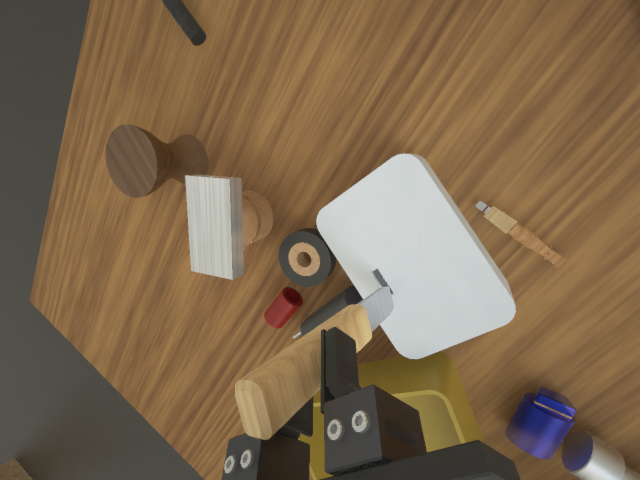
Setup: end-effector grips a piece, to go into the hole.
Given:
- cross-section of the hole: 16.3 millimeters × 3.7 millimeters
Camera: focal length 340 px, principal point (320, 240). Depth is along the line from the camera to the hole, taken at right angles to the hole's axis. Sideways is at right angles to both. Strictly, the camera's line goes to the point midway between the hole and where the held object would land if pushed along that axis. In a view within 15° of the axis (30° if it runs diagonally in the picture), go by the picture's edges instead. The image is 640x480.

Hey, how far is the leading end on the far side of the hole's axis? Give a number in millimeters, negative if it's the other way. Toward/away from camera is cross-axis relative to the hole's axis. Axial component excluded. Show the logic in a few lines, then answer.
Leading end at (390, 296), hole at (382, 282)
Gap along the axis ≈ 4.9 mm
Pushed straight in, it lands at (392, 293)
Its miss has a component of 3.7 px further from the camera
Scale that way ≈ 1.64 px/mm
Offset = 3.7 / 1.64 = 2.3 mm
Answer: 2.3
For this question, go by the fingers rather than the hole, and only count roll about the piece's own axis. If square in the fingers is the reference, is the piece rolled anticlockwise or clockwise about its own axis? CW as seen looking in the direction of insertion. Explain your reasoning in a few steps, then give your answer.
Across its leading end, its midline runs from (388, 286) to (393, 306)
Square in the fingers, that would run from (385, 287) to (396, 306)
So it's rolled about 18° clockwise
Answer: Clockwise
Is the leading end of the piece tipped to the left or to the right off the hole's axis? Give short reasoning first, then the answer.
Leading end at (390, 296)
50 mm back along its center line: (348, 331)
If it were straight, that would be at (365, 341)
The difference has a component of 20.6 px to the left
At about 2.48 px/mm, that's 20.6 / 2.48 = 8.3 mm
Its back end leans asin(8.3 / 50) = 10° that way, so its leading end points to the right
Answer: Right
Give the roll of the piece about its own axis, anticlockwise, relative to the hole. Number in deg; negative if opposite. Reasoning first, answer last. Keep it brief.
Across its leading end, its midline runs from (388, 286) to (393, 306)
Matched to the hole, that would run from (385, 287) to (396, 306)
So it's rolled about 18° clockwise
Answer: -18
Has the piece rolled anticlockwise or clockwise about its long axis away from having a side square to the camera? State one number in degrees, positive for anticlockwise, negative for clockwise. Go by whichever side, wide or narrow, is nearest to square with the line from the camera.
-29
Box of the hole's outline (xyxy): [371, 269, 393, 296]
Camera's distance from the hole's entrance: 19.4 cm
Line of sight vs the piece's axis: 27°
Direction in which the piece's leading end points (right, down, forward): [0.53, -0.15, 0.83]
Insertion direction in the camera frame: [0.39, -0.22, 0.89]
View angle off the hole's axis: 24°
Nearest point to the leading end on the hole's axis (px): (380, 285)
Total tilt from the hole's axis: 10°
